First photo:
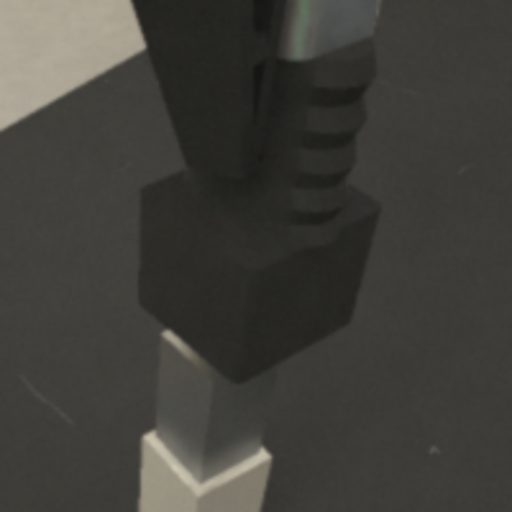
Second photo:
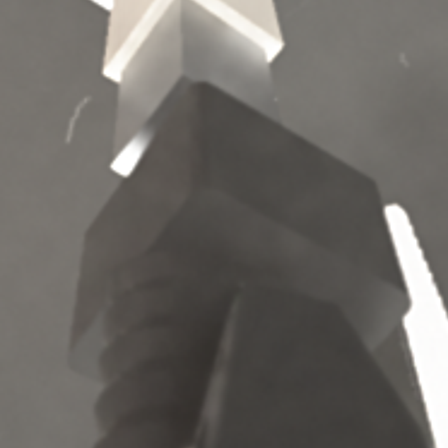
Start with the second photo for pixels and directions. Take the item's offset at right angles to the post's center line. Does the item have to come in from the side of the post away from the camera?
Yes
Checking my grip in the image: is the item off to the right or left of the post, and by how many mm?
Right, 3.5 mm
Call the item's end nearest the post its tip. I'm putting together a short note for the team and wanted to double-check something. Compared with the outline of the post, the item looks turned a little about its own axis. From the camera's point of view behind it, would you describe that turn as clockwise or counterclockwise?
Counterclockwise
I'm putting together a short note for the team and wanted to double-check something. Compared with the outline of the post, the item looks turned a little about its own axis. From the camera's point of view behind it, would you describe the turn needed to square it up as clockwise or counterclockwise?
Clockwise
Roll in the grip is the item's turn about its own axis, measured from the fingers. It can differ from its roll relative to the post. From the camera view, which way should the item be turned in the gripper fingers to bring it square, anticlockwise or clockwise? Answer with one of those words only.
anticlockwise
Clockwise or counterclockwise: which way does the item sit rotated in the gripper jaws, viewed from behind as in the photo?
Clockwise
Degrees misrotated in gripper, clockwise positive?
+18°
